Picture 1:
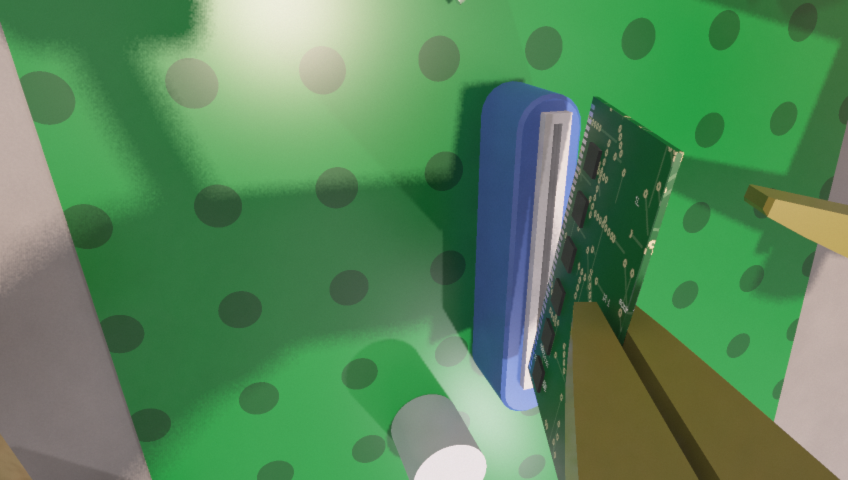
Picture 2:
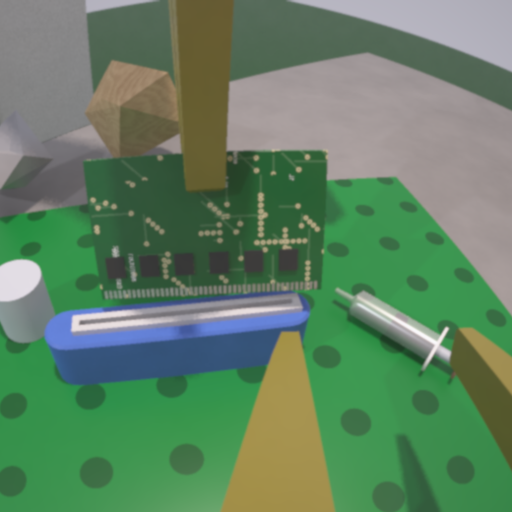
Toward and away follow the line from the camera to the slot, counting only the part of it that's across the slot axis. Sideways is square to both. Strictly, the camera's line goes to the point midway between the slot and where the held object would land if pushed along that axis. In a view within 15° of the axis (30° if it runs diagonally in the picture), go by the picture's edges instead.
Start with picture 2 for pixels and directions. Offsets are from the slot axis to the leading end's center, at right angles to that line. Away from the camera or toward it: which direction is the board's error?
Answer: Away from the camera.
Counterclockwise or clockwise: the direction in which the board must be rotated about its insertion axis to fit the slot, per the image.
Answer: counterclockwise
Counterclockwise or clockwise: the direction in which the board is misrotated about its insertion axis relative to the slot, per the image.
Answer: clockwise
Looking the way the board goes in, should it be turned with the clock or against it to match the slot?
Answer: Against it
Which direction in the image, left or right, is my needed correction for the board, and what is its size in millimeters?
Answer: Left, 10 mm
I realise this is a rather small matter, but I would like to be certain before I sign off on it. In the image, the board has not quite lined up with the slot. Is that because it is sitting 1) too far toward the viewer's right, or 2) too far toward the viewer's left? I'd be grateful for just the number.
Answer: 1
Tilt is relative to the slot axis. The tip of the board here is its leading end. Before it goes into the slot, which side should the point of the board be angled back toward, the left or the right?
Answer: It should be angled back toward the left.
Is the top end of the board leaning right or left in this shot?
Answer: Left.
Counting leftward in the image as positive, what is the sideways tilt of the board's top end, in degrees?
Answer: 2°
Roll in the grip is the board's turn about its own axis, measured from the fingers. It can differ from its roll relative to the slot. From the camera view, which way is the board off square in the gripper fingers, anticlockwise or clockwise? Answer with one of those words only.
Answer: clockwise
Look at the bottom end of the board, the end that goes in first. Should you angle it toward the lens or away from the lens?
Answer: away
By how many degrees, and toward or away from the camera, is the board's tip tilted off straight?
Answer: 18 degrees, toward the camera.
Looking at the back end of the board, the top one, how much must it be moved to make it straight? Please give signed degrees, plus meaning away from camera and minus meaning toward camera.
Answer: -18°
